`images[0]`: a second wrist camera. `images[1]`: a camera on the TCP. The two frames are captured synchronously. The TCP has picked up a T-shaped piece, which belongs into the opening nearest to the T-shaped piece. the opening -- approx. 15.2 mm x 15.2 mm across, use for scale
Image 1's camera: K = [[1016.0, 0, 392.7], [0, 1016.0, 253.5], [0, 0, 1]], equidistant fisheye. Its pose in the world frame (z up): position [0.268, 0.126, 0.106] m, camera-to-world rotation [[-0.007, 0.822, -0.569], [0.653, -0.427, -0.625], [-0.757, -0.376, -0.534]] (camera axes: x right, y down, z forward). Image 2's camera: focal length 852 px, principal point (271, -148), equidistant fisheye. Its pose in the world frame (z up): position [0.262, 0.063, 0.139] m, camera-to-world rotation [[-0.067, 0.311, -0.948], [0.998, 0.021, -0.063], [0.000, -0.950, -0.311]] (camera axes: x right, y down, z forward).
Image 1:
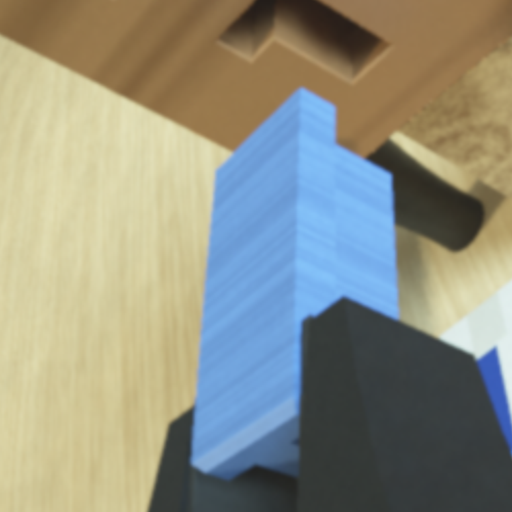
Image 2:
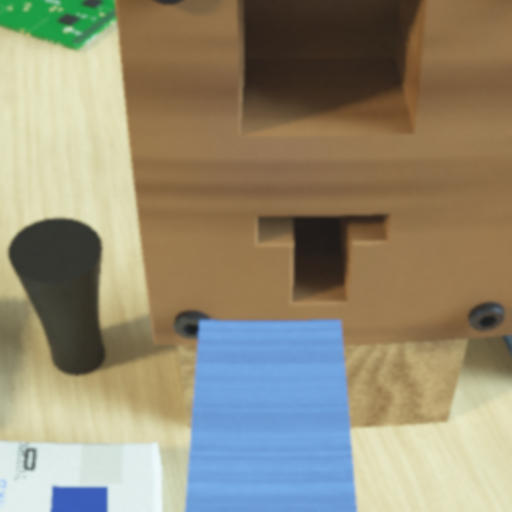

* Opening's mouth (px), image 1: (316, 31)
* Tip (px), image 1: (315, 155)
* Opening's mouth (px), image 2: (321, 262)
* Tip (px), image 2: (270, 356)
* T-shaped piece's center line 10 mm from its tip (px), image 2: (270, 426)
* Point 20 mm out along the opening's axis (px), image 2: (330, 395)
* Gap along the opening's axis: 10.8 mm
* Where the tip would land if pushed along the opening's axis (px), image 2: (270, 289)
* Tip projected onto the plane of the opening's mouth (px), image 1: (316, 84)
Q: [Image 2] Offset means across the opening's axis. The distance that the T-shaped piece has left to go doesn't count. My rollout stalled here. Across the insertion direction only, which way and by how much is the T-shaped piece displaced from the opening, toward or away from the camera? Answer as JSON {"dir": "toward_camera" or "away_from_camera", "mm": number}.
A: {"dir": "away_from_camera", "mm": 4.5}
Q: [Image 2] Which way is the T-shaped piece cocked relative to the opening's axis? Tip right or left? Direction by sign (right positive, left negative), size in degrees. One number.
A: 0
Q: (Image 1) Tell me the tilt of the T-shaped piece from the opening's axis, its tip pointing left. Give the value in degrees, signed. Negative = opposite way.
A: 0
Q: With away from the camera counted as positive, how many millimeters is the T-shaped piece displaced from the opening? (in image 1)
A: 7.7 mm
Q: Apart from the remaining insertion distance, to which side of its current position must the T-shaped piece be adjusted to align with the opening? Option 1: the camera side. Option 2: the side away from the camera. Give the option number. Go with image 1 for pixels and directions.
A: 1
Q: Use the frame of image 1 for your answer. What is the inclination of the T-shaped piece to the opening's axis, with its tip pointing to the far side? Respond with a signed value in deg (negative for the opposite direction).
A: 0
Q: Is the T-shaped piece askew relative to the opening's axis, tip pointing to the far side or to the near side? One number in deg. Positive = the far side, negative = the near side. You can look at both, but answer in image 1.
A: 0
